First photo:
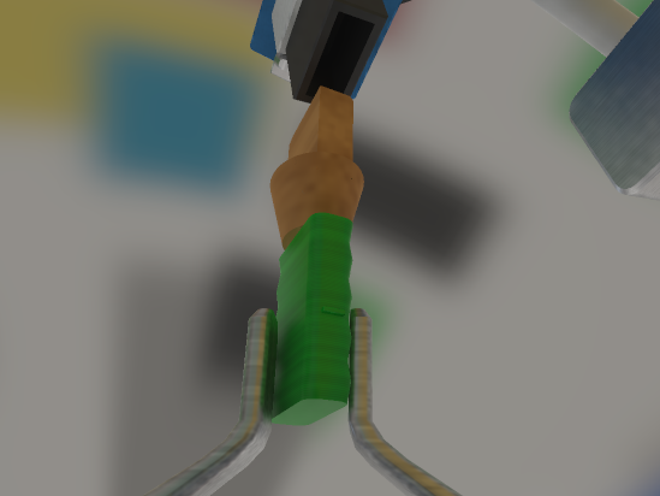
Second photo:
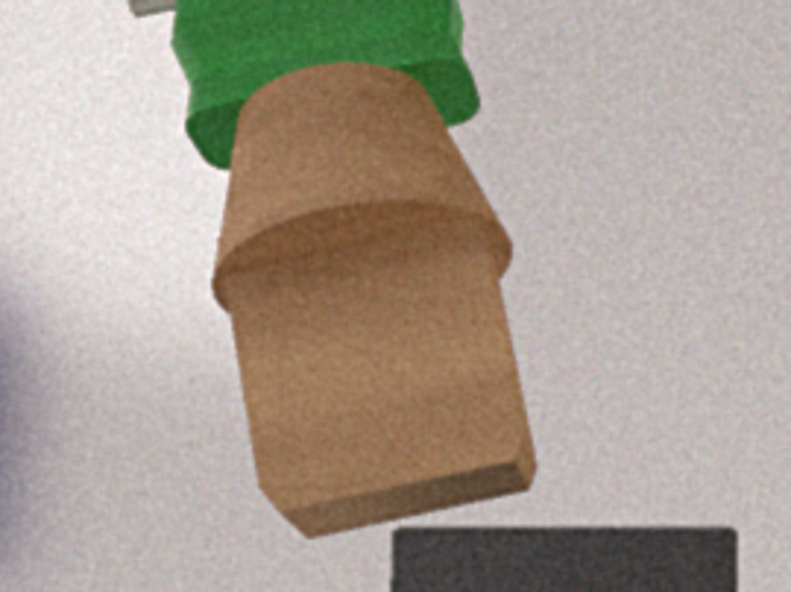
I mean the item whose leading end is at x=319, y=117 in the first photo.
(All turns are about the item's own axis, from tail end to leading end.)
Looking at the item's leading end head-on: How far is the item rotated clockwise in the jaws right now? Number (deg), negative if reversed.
-26
